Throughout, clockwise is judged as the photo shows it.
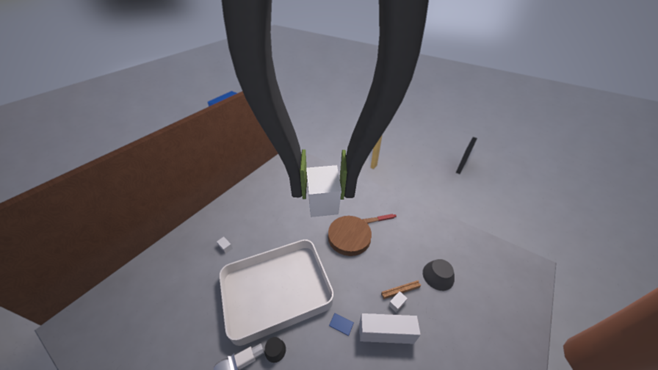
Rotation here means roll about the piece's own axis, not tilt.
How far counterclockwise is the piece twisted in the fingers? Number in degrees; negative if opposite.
7.0
